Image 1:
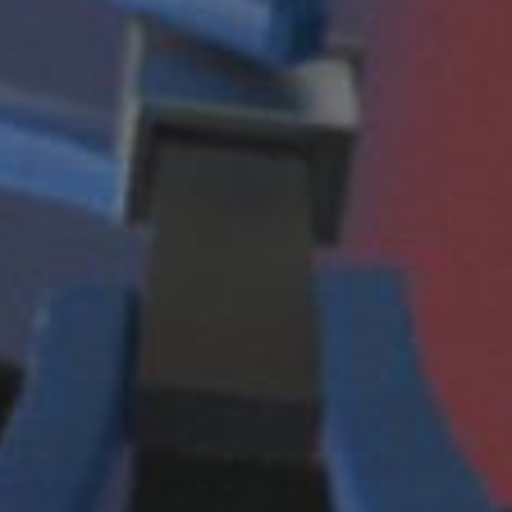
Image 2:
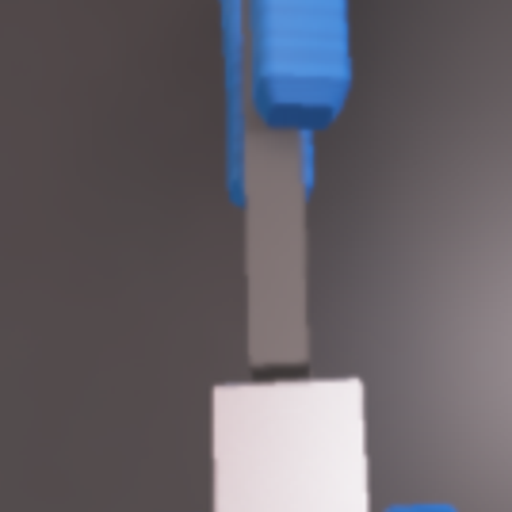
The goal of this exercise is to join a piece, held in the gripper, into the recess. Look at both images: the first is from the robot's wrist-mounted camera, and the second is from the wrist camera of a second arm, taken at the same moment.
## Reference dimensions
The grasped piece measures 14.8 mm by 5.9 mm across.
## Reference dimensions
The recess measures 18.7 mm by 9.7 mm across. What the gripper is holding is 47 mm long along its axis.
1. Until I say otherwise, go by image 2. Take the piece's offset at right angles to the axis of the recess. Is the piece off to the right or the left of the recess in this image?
The left
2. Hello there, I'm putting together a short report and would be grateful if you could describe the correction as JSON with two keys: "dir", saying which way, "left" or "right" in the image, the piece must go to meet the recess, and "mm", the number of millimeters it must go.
{"dir": "right", "mm": 0.9}
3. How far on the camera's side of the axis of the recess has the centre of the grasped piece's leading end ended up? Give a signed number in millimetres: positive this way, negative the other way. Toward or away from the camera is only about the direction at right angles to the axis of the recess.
0.8
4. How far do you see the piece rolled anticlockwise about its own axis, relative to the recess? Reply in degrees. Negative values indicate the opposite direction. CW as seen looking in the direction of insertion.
0
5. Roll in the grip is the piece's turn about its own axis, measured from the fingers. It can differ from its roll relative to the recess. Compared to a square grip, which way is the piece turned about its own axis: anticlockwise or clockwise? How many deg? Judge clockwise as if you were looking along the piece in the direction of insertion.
12° clockwise
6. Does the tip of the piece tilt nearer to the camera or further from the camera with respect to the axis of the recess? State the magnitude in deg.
0°
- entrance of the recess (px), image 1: (236,175)
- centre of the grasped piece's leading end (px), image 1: (229,176)
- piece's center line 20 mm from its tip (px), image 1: (228,265)
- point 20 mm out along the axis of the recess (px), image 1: (235,262)
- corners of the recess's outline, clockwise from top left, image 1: (151,120), (333,142), (319,229), (140,208)
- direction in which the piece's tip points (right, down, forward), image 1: [-0.03, -0.28, 0.96]
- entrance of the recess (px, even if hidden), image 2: (292,415)
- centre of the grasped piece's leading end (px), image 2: (283,389)
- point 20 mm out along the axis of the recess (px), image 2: (286,240)
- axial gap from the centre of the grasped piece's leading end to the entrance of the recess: 2.6 mm
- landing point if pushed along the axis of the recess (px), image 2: (283,413)
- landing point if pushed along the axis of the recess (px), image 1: (229,166)
